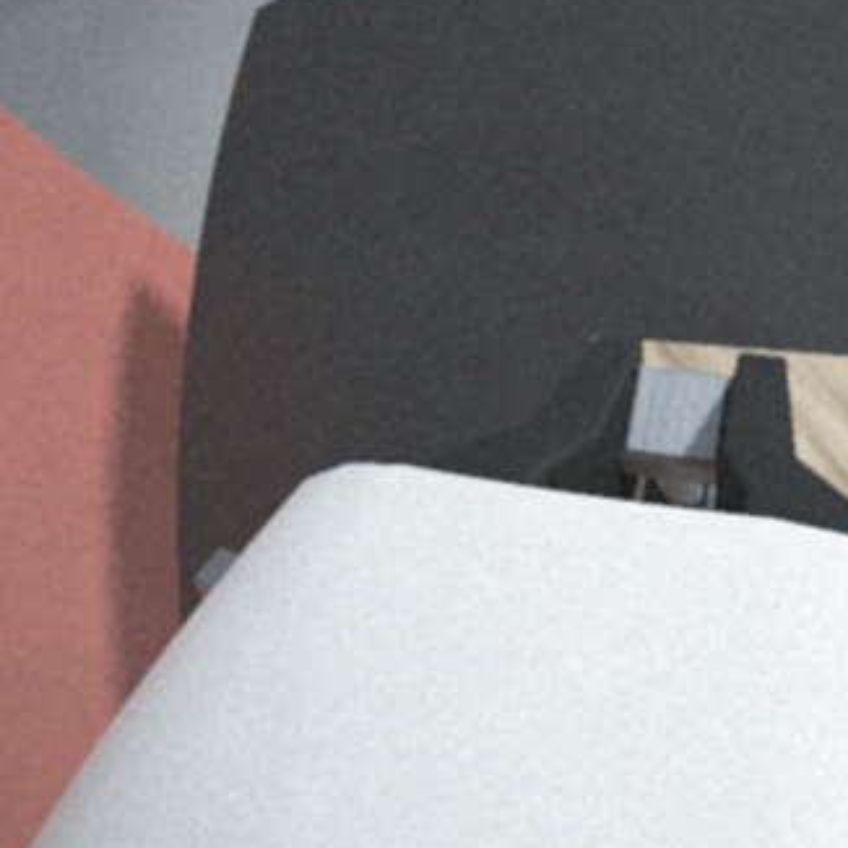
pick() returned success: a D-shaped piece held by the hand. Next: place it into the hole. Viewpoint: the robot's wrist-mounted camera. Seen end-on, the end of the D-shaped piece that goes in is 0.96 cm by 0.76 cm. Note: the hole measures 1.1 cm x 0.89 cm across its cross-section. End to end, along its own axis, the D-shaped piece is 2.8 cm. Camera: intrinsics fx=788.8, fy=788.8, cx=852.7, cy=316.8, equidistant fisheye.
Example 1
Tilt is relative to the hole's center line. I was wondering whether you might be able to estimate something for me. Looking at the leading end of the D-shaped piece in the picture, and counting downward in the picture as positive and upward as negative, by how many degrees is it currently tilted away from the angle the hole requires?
+8°
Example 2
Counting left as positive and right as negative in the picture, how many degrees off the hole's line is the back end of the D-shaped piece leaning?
-11°
